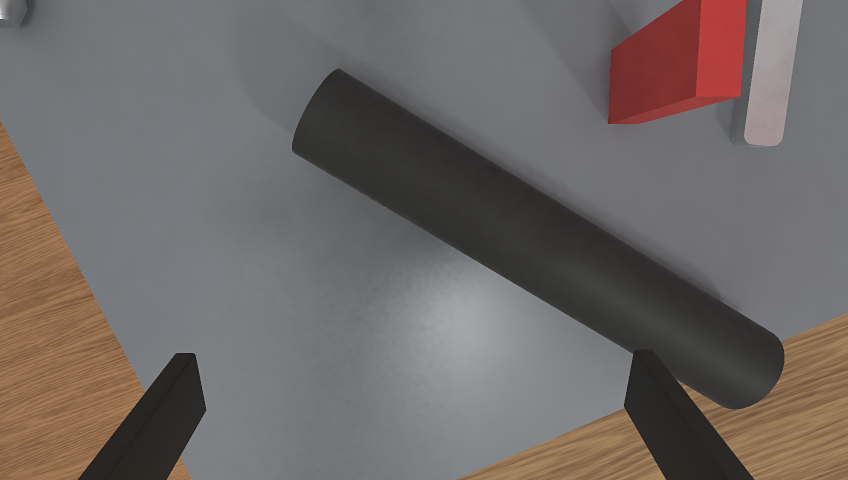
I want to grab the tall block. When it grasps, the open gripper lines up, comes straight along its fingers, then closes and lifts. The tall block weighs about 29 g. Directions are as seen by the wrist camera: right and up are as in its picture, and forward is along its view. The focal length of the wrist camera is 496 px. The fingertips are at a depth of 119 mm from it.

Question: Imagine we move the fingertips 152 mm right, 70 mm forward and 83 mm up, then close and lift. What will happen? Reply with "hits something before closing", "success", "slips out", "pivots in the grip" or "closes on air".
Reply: hits something before closing

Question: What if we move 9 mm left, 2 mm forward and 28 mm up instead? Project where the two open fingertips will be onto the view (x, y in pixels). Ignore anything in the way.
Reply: [169, 264] and [586, 262]

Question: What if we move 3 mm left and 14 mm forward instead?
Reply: [216, 367] and [596, 364]
